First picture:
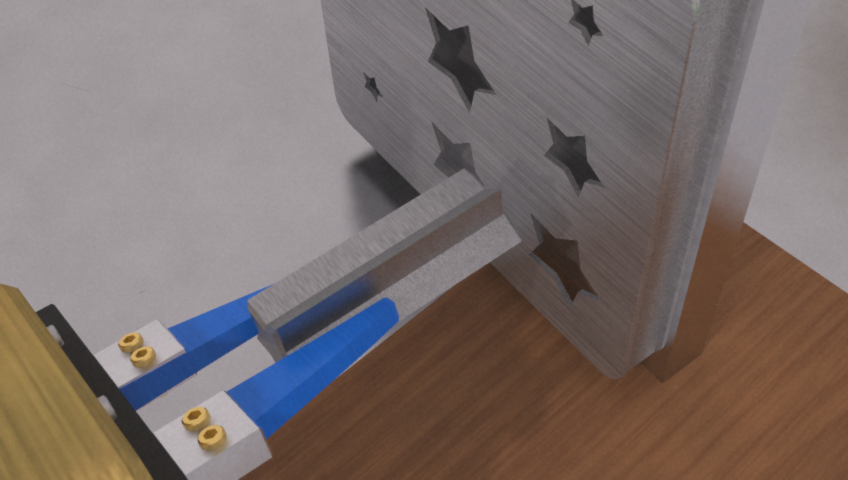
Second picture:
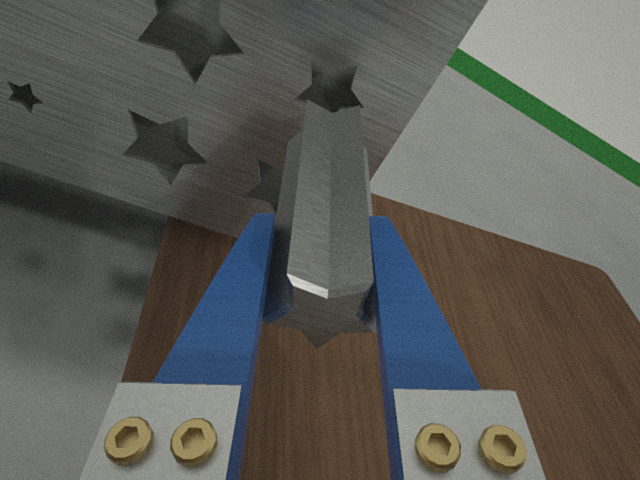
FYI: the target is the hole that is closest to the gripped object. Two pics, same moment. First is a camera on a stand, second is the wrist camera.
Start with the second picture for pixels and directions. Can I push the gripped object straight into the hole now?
Yes. It's lined up and straight, so push it straight in.
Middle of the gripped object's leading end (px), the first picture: (492, 208)
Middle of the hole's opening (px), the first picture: (571, 159)
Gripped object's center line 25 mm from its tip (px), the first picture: (408, 261)
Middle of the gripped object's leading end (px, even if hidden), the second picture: (329, 132)
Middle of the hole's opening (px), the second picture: (330, 92)
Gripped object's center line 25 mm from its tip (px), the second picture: (327, 187)
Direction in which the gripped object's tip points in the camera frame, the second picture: [0.03, -0.70, 0.71]
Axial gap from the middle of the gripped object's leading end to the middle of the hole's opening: 25.0 mm
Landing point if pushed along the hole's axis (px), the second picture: (330, 92)
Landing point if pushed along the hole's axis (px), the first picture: (571, 159)
